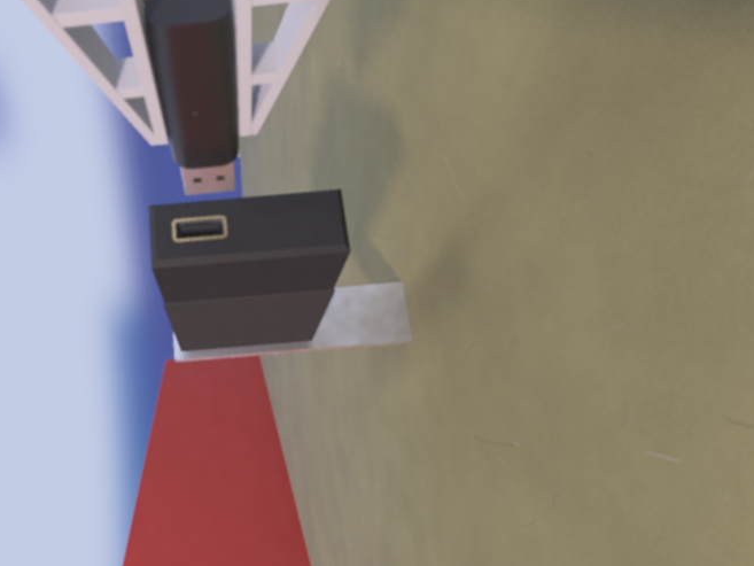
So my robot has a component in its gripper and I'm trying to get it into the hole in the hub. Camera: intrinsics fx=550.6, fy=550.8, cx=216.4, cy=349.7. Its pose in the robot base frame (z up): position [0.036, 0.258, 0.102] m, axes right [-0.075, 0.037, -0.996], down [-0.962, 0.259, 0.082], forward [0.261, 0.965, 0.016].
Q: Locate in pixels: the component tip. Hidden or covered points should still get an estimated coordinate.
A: [210, 185]
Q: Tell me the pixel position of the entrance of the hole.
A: [199, 228]
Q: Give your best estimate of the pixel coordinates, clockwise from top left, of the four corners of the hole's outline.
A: [174, 222], [223, 217], [224, 235], [175, 239]
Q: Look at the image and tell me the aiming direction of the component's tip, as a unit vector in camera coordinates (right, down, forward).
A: [0.06, 0.31, 0.95]
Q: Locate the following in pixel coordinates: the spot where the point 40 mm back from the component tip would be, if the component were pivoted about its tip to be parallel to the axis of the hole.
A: [198, 56]
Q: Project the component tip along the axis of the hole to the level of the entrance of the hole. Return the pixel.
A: [212, 207]
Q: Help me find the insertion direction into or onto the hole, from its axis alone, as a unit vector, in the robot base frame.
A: [0.00, 1.00, 0.00]
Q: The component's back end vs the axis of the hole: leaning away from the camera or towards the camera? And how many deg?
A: Away, 3 deg
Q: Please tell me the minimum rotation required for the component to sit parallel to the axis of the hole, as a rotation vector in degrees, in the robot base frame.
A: [1, 0, -3]
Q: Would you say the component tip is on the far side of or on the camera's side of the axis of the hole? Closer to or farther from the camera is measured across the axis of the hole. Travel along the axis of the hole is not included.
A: Far side
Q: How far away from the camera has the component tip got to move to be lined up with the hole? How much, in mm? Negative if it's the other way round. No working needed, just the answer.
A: -5.6
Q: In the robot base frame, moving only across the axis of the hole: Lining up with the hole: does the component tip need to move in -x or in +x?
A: -x
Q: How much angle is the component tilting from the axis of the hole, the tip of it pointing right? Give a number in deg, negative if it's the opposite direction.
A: 1
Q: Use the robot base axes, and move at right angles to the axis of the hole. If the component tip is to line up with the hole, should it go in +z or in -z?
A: +z
